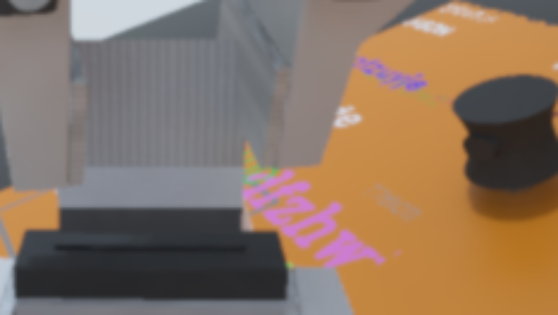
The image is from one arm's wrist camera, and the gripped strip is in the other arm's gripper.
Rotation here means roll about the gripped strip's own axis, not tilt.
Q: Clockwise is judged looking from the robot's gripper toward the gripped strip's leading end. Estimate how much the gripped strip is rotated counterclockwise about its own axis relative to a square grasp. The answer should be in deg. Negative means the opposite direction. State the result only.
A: -14
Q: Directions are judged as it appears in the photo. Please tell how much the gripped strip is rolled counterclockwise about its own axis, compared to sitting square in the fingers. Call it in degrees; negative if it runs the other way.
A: -14
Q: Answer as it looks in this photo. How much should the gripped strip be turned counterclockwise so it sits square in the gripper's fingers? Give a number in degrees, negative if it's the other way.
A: 14
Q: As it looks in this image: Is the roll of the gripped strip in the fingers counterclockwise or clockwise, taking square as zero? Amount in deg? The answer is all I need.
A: clockwise, 14 degrees
